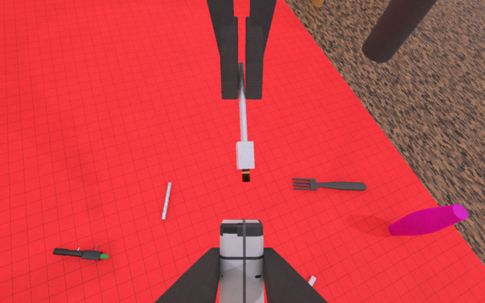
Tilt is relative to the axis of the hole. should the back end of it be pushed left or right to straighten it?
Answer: right
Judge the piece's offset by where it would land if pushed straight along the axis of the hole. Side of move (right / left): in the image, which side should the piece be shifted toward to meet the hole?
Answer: Left
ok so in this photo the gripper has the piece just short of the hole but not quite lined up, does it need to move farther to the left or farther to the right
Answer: farther to the left
